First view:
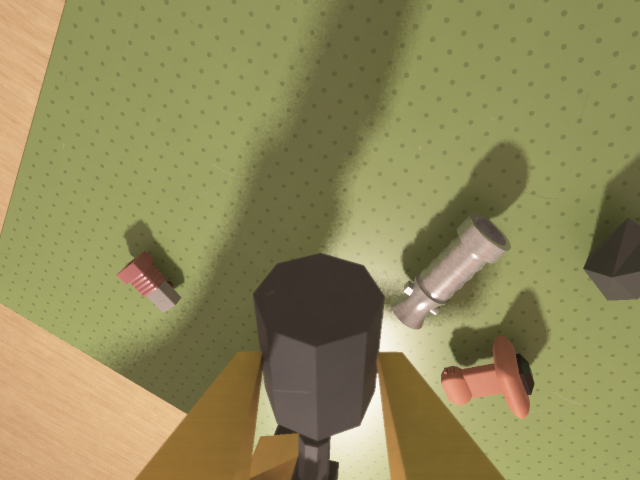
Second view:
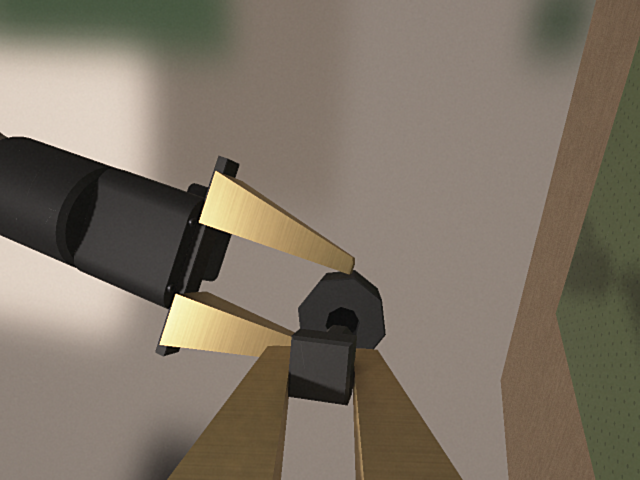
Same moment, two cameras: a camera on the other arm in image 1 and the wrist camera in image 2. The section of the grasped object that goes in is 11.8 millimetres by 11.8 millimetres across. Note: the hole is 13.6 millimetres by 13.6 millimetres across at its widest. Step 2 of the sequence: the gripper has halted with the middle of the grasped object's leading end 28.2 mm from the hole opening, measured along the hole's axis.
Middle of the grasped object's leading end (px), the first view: x=314, y=432
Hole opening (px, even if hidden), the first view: x=317, y=388
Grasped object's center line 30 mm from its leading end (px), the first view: x=313, y=477
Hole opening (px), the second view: x=342, y=324
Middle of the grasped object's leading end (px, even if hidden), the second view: x=339, y=341
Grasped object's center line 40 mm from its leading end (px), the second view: x=319, y=370
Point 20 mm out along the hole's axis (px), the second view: x=341, y=333
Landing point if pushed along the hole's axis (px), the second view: x=341, y=327
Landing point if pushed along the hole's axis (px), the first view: x=313, y=388

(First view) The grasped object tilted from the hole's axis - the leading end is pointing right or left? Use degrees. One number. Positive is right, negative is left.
2

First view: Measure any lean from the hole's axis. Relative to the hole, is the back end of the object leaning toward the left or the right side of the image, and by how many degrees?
Toward the left side, 2 degrees

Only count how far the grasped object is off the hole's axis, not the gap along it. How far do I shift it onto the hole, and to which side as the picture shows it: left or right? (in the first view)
1 mm to the right

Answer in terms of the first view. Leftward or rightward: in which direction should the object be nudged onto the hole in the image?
Rightward

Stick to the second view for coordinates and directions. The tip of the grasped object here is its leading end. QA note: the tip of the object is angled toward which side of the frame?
Right

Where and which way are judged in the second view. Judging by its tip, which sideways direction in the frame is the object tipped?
Right
